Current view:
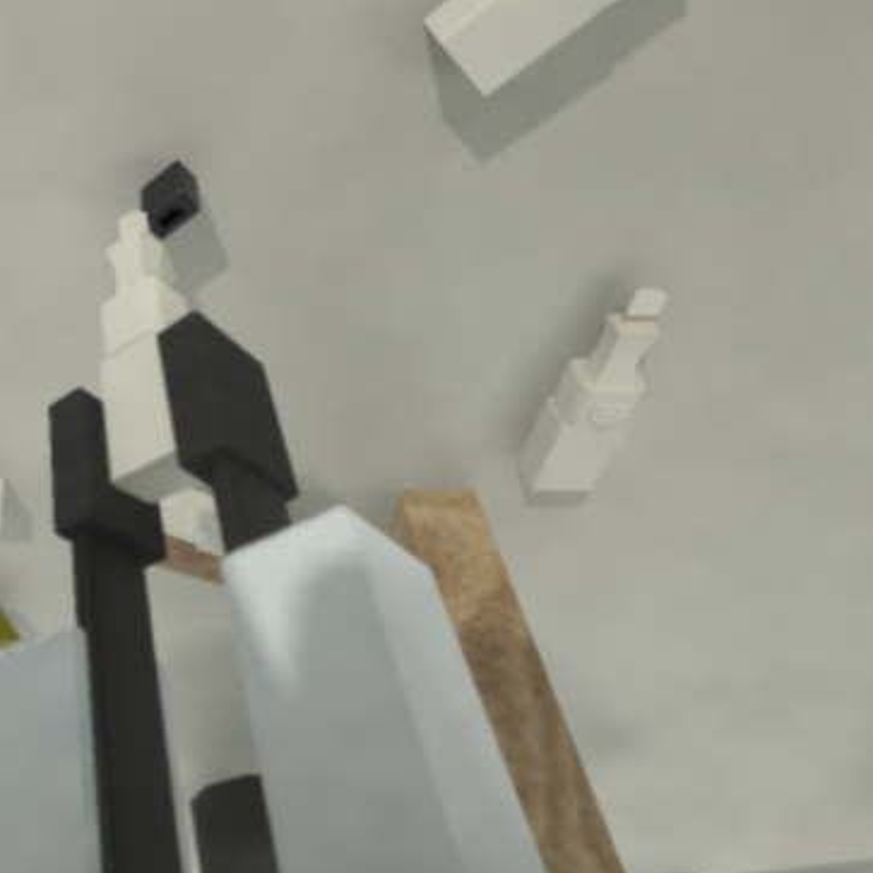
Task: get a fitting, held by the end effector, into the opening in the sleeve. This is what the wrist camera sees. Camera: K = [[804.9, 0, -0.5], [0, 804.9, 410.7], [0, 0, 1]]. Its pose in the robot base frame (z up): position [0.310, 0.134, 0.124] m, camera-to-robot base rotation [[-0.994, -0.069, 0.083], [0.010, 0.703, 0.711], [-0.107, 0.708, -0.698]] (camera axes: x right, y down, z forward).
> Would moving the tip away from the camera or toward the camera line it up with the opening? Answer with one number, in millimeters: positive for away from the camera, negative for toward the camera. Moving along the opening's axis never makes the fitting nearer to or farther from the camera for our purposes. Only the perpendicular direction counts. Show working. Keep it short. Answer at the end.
Tip at (130, 218), opening at (170, 217)
Gap along the axis ≈ 2.0 mm
Pushed straight in, it lands at (130, 211)
Its miss has a component of 10.3 px toward the camera
Scale that way ≈ 5.5 px/mm
Offset = 10.3 / 5.5 = 1.9 mm
So: 1.9

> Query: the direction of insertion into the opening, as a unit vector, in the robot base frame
[0.00, 0.00, -1.00]

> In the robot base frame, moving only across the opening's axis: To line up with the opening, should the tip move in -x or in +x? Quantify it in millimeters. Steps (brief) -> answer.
Move right ≈ 6.3 mm, along [-0.99, -0.16, 0.00]
Move away from the camera ≈ 1.9 mm, along [-0.16, 0.99, 0.00]
x: 6.3 × -0.99 + 1.9 × -0.16 = -6.5 mm
So: -x, 6.5 mm

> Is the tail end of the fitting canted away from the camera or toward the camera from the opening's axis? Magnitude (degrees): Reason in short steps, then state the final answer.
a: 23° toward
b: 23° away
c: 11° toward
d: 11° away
Tip at (130, 218)
30 mm back along its center line: (151, 369)
If it were straight, that would be at (131, 341)
The difference has a component of 31.6 px away from the camera
At about 5.65 px/mm, that's 31.6 / 5.65 = 5.6 mm
Its tail end leans asin(5.6 / 30) = 11° that way, so its tip points toward the camera
So: d

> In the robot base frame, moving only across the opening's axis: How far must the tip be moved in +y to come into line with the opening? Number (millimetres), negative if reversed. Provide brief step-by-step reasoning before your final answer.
Move right ≈ 6.3 mm, along [-0.99, -0.16, 0.00]
Move away from the camera ≈ 1.9 mm, along [-0.16, 0.99, 0.00]
y: 6.3 × -0.16 + 1.9 × 0.99 = 0.9 mm
So: 0.9

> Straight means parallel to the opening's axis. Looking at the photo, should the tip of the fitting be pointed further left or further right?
It should be pointed further right.

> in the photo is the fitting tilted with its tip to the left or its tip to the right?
left

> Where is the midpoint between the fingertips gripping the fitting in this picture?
(152, 386)

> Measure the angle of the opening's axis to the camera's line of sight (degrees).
32°

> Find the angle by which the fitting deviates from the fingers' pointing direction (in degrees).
5°

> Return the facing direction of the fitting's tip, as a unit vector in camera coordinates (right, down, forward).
[-0.01, -0.82, 0.57]

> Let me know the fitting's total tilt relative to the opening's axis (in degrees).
12°
